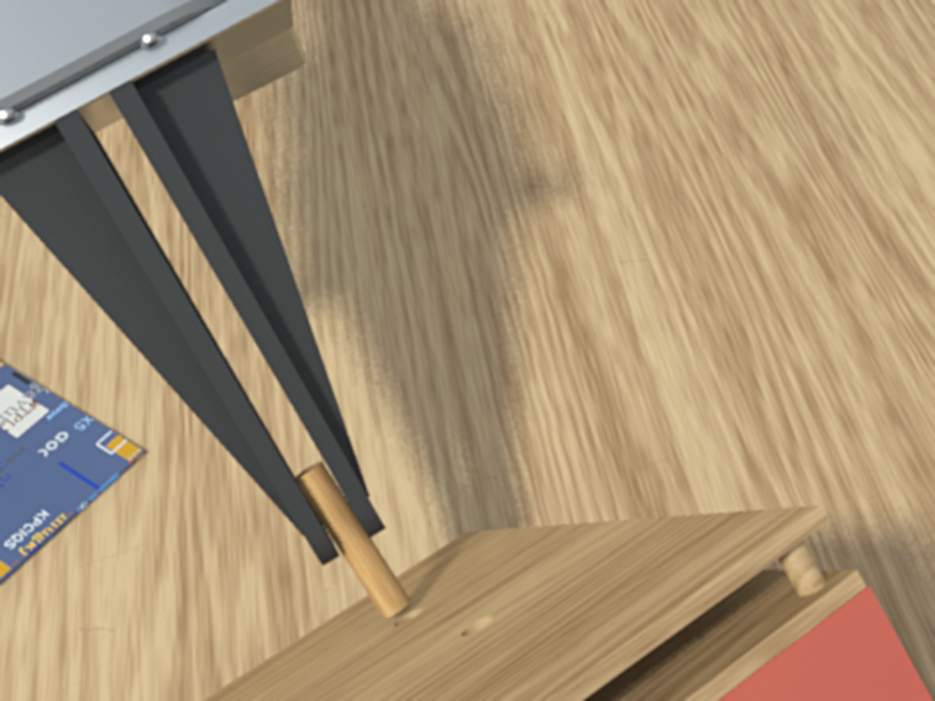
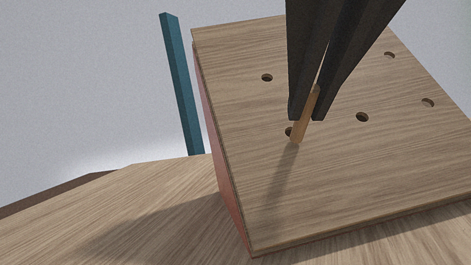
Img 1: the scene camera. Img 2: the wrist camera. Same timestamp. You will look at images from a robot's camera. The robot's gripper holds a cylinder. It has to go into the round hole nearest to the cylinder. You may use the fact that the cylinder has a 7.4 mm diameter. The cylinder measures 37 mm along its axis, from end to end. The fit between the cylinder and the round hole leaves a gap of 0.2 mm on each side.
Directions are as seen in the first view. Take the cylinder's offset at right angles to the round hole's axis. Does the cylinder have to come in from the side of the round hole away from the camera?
Yes

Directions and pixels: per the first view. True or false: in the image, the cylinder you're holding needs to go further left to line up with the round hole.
False

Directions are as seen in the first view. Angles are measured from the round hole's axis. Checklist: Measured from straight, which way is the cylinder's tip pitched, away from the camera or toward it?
The tip is pitched 5° away from the camera.

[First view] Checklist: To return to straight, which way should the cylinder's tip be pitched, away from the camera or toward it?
The tip should be pitched 5° toward the camera.

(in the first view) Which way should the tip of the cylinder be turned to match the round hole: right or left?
Left

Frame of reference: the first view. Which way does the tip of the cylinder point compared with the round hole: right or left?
Right

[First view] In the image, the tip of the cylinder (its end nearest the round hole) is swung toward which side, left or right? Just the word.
right
